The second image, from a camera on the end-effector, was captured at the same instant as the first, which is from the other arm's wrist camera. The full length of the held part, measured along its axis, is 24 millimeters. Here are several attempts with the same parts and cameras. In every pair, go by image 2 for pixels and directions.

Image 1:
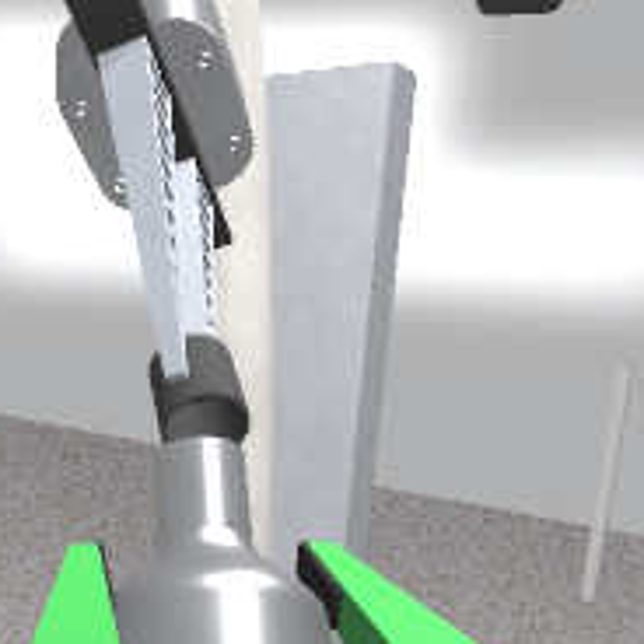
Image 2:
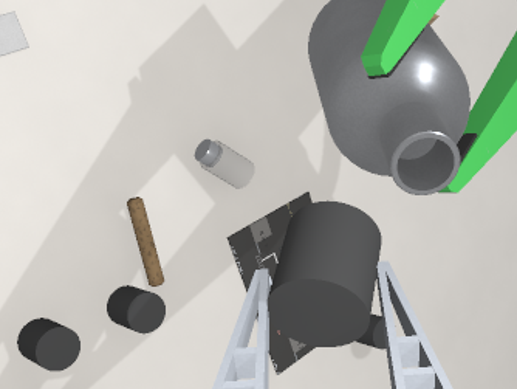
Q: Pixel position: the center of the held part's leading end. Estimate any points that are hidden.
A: (334, 235)

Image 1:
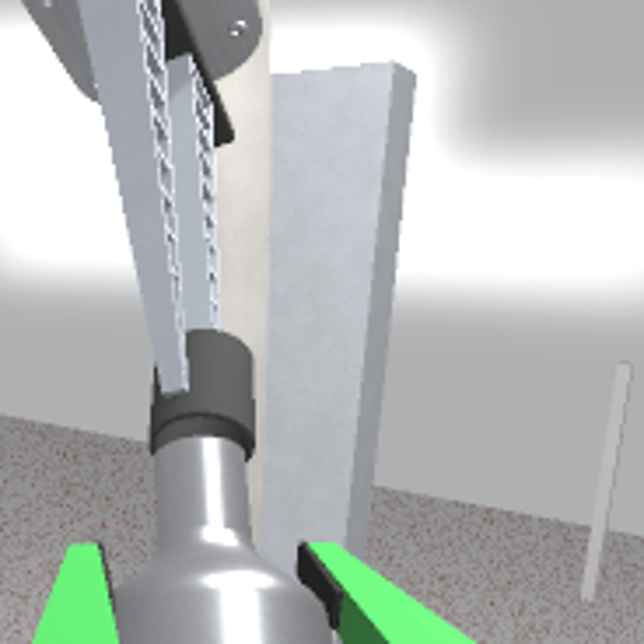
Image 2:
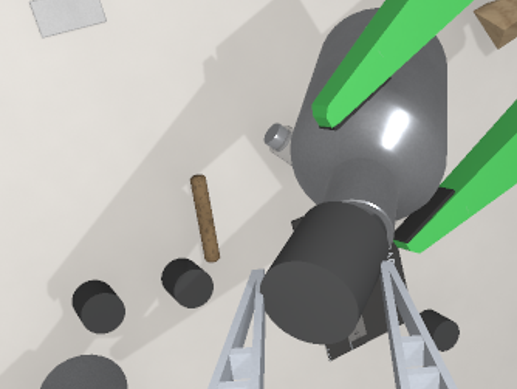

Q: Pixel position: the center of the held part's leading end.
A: (344, 241)
